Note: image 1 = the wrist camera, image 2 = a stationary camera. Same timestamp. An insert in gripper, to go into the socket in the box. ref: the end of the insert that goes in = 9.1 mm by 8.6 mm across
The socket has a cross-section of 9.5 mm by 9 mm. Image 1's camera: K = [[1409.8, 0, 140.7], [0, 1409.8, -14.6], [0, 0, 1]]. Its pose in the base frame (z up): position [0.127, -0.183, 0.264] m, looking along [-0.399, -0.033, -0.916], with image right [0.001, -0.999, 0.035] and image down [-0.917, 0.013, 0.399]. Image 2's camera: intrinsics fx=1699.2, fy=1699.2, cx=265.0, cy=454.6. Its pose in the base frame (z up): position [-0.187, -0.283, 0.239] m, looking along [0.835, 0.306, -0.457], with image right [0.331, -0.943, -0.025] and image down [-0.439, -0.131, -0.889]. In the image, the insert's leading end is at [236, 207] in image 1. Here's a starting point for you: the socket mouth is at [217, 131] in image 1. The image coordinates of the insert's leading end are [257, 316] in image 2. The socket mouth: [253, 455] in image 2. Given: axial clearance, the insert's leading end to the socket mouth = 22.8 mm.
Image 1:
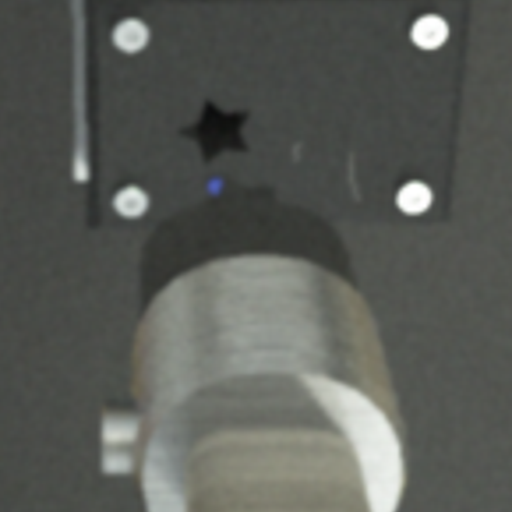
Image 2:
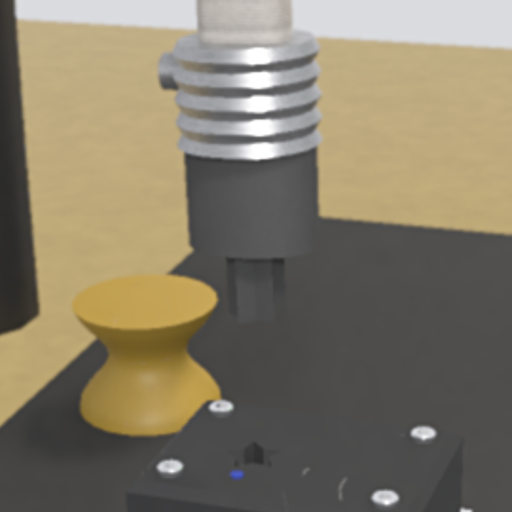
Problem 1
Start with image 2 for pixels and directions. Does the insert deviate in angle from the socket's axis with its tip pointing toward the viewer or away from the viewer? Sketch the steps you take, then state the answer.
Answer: If it were straight, the insert would be seen about 67° from end-on
It's seen about 72° from end-on
Its tail end leans 72 - 67 = 5° away from the viewer, so its tip points toward the viewer
=> Toward

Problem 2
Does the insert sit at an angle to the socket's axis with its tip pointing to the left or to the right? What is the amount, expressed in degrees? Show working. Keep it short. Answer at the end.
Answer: Tip at [257, 316]
30 mm back along its center line: [249, 126]
If it were straight, that would be at [251, 130]
The difference has a component of 2.2 px to the left
At about 6.66 px/mm, that's 2.2 / 6.66 = 0.3 mm
Its tail end leans asin(0.3 / 30) = 1° that way, so its tip points to the right
=> 1° right

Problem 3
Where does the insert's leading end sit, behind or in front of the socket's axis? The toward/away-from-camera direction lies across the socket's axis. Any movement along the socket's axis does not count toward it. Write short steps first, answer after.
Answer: Image 2: tip at [257, 316], socket at [253, 455]
Image 1: tip at [236, 207], socket at [217, 131]
Let g be the gap along the axis, d the offset away from image 2's camera, and s the offset to the right in image 2
s ≈ 1.3 mm
In image 2 it looks 21.9 mm out along the axis: 0.89 g + 0.46 d = 21.9
In image 1 it looks 8.2 mm out along the axis: 0.5 g - 0.85 d - 0.16 s = 8.2
Solving: g = 22.8 mm, d = 3.5 mm
=> Behind

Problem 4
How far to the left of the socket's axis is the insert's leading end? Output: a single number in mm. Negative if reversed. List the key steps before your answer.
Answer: Tip at [257, 316], socket at [253, 455]
Gap along the axis ≈ 22.8 mm
Pushed straight in, it lands at [260, 445]
Its miss has a component of 8.0 px to the right
Scale that way ≈ 6.14 px/mm
Offset = 8.0 / 6.14 = 1.3 mm
=> -1.3
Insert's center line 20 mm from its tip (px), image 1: [250, 311]
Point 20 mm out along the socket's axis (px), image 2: [249, 341]
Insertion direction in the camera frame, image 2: [0.03, 0.89, 0.46]
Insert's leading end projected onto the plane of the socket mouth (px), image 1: [218, 105]

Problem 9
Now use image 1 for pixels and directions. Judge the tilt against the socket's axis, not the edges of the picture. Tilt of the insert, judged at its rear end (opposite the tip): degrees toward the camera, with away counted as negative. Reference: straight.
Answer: 4°

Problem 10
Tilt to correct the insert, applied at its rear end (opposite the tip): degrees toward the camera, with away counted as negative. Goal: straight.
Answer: -4°
